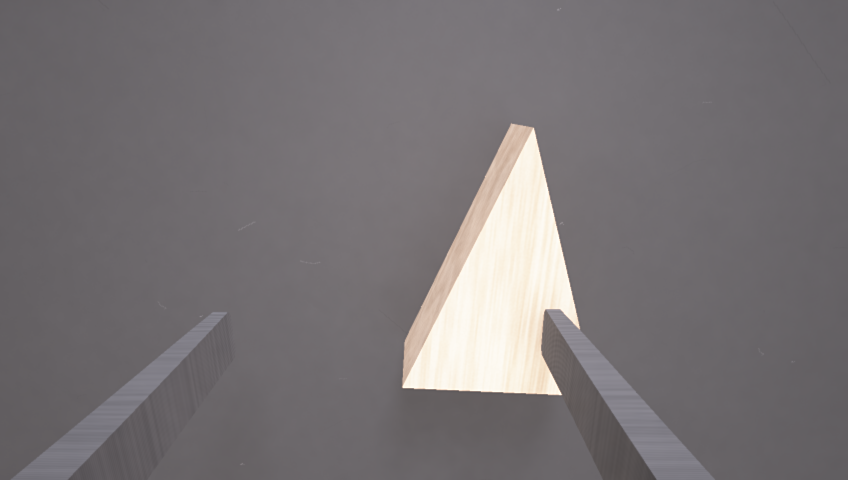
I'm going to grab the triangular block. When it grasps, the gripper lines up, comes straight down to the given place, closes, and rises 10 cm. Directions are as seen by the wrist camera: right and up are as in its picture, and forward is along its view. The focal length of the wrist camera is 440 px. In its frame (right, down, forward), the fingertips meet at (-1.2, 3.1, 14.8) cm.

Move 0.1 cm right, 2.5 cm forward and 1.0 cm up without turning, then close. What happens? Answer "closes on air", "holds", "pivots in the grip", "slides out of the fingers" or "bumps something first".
bumps something first

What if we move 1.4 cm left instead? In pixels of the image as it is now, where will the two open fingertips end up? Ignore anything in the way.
(191, 332) and (500, 330)

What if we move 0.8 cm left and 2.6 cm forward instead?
(241, 319) and (504, 316)

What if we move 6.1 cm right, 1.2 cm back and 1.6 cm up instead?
(414, 288) and (749, 285)
